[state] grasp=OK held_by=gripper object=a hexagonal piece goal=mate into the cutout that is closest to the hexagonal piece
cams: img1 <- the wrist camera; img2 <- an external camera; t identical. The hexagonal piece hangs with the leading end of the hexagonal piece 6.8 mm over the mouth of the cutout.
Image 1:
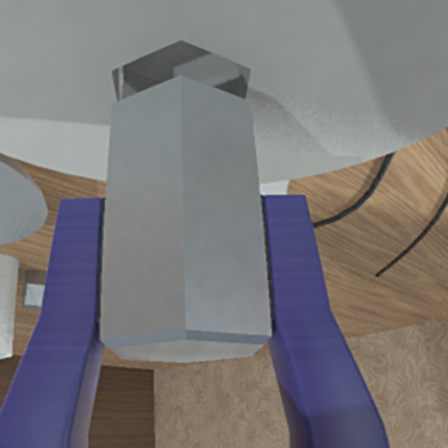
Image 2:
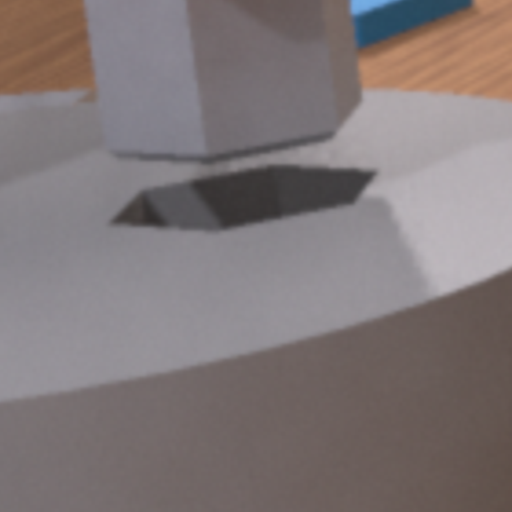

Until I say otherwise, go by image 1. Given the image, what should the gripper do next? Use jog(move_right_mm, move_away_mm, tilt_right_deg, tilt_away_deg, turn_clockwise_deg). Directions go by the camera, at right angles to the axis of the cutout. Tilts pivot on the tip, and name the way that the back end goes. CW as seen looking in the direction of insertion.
jog(0.0, 0.0, 0, 0, 0)
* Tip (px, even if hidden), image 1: [181, 120]
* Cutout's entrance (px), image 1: [181, 93]
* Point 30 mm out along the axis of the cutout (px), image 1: [183, 227]
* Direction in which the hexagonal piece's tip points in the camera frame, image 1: [-0.03, -0.94, 0.34]
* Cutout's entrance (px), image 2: [245, 196]
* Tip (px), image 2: [236, 135]
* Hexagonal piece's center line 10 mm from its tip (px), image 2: [224, 45]
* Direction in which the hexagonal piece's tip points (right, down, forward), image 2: [0.13, 0.97, 0.22]
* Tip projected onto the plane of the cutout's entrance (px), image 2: [245, 196]
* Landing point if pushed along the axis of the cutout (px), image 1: [181, 93]
